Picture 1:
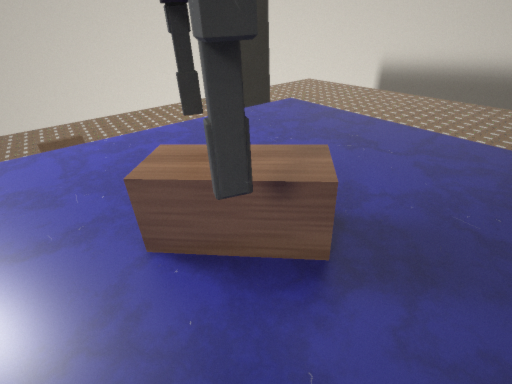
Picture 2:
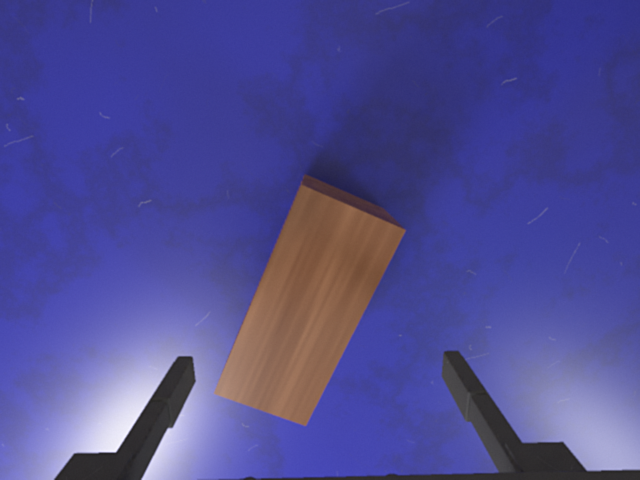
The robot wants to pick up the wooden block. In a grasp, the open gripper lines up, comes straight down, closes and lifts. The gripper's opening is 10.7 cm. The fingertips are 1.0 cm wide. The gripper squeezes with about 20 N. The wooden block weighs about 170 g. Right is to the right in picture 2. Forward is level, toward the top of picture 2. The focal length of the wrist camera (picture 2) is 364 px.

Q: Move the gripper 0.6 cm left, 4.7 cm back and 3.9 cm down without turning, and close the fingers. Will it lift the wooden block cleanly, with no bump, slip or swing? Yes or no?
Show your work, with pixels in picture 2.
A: Open fingertips: [213, 399] and [400, 395]
Their height above the table: 3.0 cm
Way in: clear.
The fingers overlap it by 2.3 cm from their tips.
They meet a corner or a slope.
That's too steep for friction to hold.
Answer: No
